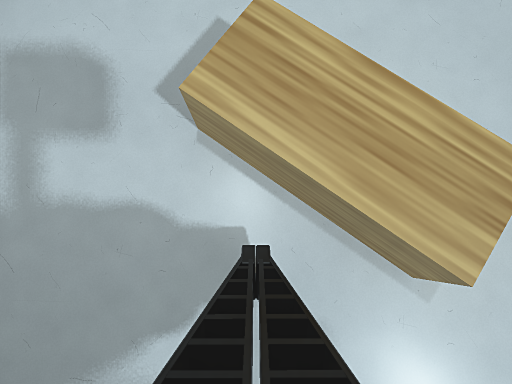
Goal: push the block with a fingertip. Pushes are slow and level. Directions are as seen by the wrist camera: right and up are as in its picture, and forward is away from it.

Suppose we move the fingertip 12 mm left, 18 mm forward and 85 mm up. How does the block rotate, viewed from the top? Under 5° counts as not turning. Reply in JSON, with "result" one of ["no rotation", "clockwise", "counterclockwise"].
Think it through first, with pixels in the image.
The push goes from (255, 262) to (234, 98).
In the image, it goes mostly up.
The center of mass is at (340, 142). Projected to the push's height, it's at (337, 146).
The push's line passes left of the center of mass.
Pushing up, left of the center of mass, turns it clockwise.
Answer: {"result": "clockwise"}
